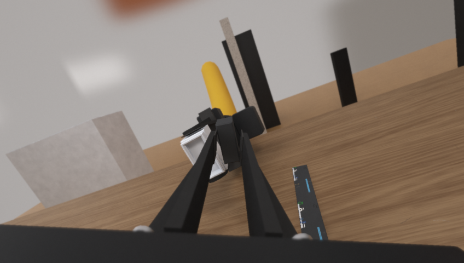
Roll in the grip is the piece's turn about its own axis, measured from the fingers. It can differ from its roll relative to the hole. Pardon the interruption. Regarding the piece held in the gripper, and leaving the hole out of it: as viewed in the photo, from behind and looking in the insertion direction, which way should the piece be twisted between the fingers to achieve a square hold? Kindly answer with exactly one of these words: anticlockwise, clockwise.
clockwise
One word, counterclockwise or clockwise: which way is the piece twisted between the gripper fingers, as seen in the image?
counterclockwise
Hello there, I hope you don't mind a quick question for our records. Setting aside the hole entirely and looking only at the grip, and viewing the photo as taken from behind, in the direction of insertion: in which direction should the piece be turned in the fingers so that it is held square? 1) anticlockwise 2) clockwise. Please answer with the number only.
2
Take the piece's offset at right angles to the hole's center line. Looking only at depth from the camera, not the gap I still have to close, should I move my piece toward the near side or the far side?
Toward the far side.
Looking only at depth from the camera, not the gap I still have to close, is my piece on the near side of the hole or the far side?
It's on the near side.
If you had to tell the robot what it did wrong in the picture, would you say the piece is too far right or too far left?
I'd say it's too far right.
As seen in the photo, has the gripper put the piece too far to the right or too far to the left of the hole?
It has put it too far to the right.
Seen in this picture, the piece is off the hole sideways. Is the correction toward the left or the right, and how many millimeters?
Toward the left, 15.7 mm
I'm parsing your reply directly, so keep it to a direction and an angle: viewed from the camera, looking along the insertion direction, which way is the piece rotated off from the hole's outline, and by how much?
clockwise 17°
